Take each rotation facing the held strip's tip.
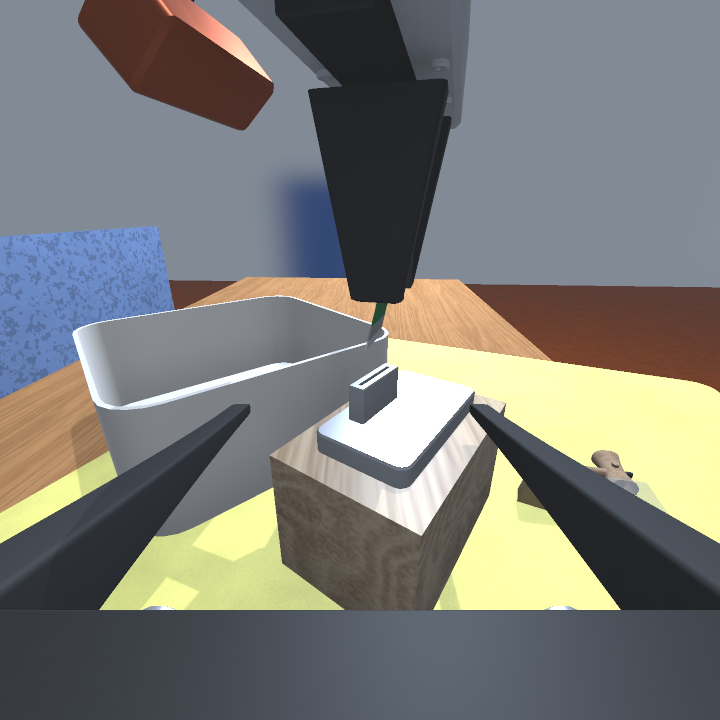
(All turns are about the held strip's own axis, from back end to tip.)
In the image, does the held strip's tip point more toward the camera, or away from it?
Away
